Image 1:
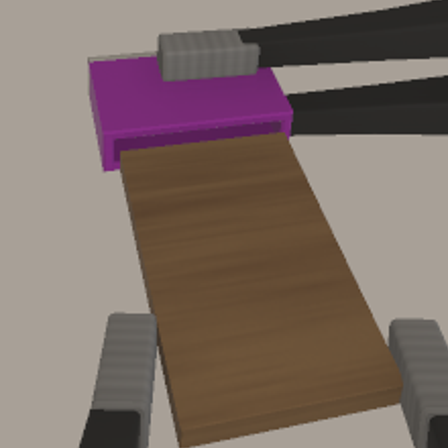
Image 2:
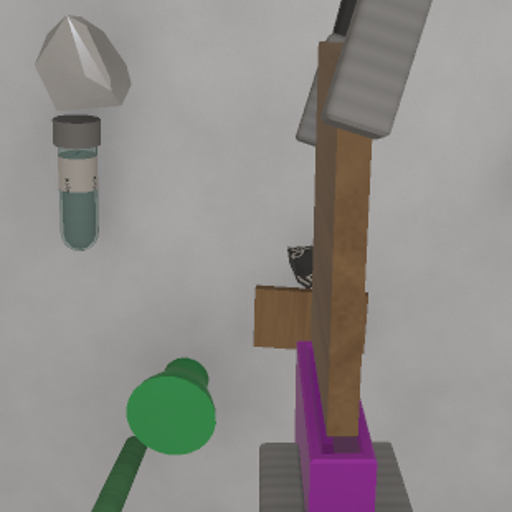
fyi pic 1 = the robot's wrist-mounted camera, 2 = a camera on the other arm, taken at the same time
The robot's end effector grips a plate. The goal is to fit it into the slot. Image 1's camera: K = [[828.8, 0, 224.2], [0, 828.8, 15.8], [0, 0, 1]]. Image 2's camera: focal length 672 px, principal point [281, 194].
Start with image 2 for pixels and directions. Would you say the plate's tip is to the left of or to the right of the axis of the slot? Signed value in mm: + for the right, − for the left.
0.0
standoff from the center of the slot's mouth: 2.1 mm
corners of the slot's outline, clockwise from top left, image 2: [307, 345], [336, 345], [360, 451], [323, 451]
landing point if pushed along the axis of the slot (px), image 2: [330, 391]
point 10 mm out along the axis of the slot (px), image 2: [332, 334]
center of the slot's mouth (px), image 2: [330, 391]
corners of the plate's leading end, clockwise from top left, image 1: [119, 150], [284, 131], [281, 149], [119, 169]

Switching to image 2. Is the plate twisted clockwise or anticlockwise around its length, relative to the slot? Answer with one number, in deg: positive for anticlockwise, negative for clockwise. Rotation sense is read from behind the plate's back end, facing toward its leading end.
0.0
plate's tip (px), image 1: [203, 150]
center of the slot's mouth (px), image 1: [199, 142]
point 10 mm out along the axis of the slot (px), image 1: [212, 180]
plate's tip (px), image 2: [331, 380]

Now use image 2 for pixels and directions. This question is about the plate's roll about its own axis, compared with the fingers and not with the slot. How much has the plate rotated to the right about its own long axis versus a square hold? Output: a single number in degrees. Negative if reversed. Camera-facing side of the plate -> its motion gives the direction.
-1.2
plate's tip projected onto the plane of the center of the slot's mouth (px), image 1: [200, 142]
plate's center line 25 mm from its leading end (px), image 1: [239, 255]

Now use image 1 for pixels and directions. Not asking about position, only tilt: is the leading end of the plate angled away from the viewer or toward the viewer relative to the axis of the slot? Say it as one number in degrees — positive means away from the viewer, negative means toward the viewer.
0.0
